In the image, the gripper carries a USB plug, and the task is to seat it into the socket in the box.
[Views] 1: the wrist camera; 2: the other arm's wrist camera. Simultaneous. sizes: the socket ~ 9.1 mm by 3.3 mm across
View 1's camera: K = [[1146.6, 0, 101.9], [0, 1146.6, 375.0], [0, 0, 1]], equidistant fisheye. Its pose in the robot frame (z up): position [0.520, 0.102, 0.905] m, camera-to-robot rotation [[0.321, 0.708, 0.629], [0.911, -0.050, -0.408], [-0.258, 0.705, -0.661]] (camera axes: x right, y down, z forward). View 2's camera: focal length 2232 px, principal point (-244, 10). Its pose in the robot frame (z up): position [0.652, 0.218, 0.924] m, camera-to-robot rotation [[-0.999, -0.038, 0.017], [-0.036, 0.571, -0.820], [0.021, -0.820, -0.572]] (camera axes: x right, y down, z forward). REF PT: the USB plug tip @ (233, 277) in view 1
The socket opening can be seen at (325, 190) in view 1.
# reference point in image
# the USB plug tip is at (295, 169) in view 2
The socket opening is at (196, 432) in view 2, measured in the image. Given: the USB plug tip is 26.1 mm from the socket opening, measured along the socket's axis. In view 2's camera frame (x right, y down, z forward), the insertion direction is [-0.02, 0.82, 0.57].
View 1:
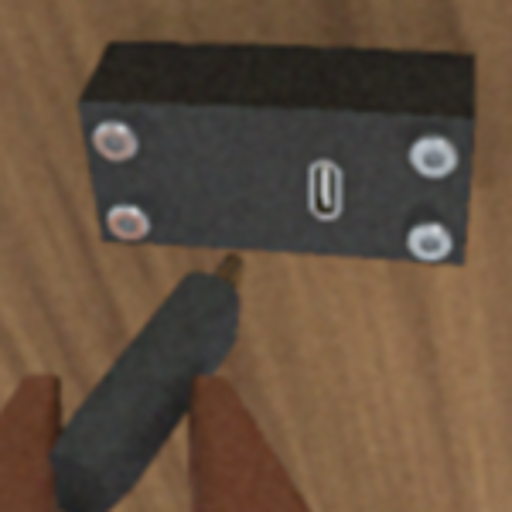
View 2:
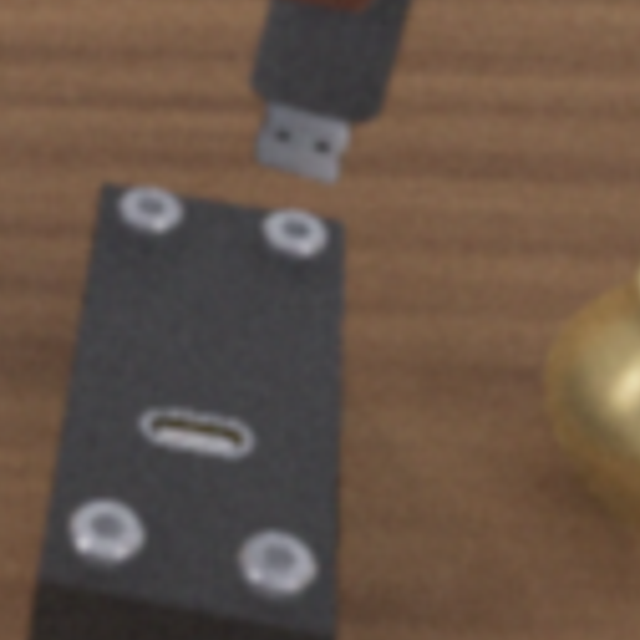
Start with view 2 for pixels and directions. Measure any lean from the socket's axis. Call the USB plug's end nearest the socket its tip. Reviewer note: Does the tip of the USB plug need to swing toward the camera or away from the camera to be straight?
The tip needs to swing 14° away from the camera.

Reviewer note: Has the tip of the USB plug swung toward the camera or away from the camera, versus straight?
The tip has swung 14° toward the camera.

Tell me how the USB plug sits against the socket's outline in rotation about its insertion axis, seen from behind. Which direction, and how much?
Clockwise, 8 degrees

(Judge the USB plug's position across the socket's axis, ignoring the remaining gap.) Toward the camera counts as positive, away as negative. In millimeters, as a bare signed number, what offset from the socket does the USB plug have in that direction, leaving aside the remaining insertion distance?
-8.8

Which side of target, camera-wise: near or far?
Far.

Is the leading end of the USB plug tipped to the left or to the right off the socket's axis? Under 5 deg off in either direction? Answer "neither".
neither

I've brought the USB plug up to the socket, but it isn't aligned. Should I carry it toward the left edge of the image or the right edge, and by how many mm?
The left edge, 4.1 mm

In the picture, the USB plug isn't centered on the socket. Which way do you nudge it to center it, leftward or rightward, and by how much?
Leftward, 4.1 mm
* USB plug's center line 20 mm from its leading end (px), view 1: (161, 374)
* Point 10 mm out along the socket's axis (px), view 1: (316, 233)
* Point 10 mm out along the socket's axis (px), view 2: (211, 354)
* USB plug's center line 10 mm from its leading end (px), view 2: (322, 68)
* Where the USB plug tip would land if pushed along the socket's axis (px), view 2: (252, 379)
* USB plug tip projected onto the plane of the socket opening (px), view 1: (265, 160)

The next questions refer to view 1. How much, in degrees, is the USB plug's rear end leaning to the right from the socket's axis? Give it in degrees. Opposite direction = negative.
-15

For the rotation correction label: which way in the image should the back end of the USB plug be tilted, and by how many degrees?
Right, 15°
